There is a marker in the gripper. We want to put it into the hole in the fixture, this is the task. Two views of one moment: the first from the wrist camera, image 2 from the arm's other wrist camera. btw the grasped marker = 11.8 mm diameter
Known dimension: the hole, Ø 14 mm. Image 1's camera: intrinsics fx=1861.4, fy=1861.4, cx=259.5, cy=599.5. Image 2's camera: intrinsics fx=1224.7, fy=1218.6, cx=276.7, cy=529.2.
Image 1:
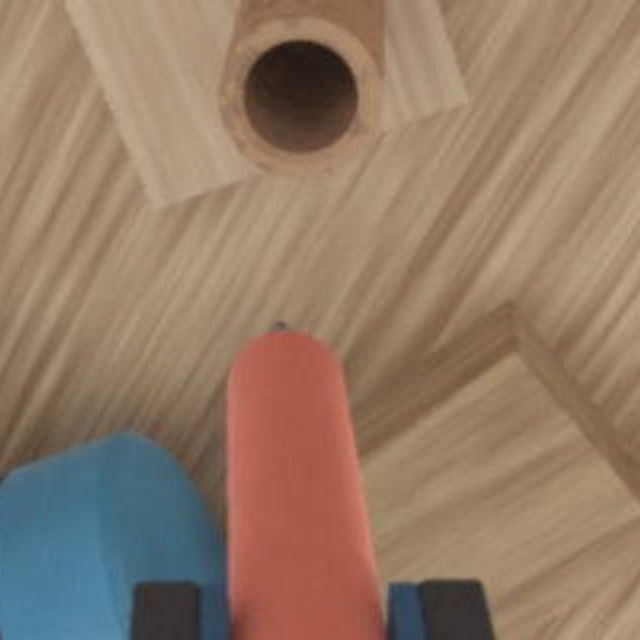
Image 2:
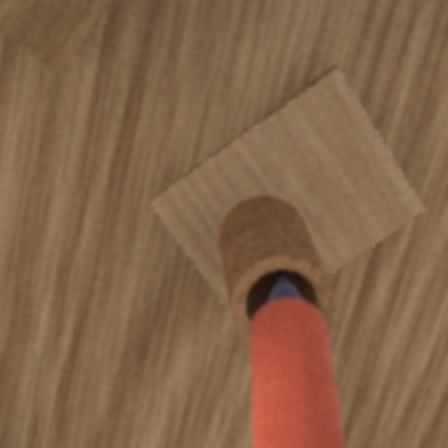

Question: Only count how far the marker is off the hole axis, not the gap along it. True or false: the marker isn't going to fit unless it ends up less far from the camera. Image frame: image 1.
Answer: True
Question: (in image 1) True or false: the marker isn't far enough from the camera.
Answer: False
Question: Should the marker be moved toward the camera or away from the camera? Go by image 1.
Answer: toward the camera
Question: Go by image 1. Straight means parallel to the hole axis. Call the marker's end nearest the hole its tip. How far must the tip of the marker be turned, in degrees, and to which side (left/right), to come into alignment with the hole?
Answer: 3.8 degrees, right
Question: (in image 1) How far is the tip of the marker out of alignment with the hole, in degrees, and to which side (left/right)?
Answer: 3.8 degrees, left
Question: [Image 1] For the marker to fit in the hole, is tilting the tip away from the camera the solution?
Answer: No
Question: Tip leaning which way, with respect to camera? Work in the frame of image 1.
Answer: Away from the camera.
